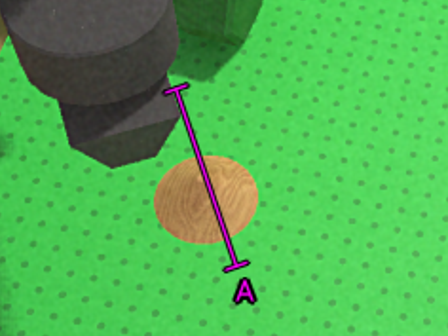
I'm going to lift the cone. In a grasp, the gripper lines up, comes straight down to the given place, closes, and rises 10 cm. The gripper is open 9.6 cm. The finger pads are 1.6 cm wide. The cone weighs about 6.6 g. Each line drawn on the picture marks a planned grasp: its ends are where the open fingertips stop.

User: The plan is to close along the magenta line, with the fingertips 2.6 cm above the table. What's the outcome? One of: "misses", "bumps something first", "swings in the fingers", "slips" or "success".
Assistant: misses
